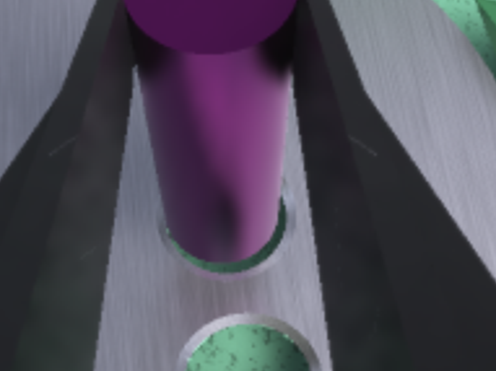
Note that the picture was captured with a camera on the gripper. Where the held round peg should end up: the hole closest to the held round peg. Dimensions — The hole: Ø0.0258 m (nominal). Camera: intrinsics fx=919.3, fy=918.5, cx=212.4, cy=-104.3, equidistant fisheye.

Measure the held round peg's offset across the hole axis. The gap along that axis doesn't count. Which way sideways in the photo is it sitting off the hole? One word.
left
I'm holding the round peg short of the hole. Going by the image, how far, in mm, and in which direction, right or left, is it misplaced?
1.0 mm, left
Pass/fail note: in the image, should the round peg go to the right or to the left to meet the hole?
To the right
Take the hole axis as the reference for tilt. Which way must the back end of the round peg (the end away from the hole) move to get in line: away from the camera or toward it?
Toward it
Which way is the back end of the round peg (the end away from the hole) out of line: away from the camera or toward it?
Away from the camera
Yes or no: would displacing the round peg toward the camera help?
No
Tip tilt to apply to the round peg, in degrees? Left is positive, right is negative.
+2°
